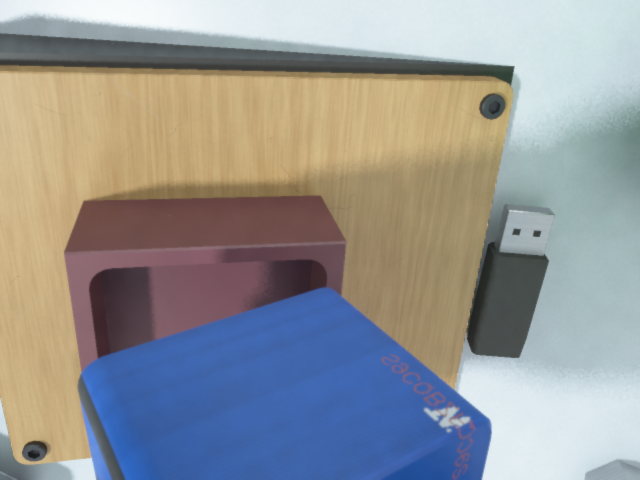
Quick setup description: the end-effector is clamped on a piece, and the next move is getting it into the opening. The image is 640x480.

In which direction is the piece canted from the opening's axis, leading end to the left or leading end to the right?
Left
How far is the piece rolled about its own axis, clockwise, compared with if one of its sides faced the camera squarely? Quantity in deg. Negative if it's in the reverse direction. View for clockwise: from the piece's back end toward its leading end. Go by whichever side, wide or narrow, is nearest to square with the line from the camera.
+20
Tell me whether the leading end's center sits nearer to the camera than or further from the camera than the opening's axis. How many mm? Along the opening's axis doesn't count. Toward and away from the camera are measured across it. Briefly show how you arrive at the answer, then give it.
Leading end at (227, 453), opening at (215, 388)
Gap along the axis ≈ 20.4 mm
Pushed straight in, it lands at (221, 379)
Its miss has a component of 7.8 px nearer to the camera
Scale that way ≈ 3.76 px/mm
Offset = 7.8 / 3.76 = 2.1 mm
Final answer: Nearer, 2.1 mm
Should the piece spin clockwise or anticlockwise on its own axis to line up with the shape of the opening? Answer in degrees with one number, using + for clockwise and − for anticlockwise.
+2
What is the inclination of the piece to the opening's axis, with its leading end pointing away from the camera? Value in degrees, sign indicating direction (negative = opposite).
-1
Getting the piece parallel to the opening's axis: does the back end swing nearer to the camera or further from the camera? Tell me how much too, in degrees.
Nearer, 1°
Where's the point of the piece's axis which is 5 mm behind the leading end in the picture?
(240, 472)
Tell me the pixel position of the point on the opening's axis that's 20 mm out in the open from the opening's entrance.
(221, 460)
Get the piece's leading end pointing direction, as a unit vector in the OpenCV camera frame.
[-0.54, -0.40, 0.74]
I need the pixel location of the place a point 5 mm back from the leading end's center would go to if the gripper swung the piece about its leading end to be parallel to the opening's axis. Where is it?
(230, 475)
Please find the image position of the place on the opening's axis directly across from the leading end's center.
(221, 462)
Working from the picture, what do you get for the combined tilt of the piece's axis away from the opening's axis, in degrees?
21°
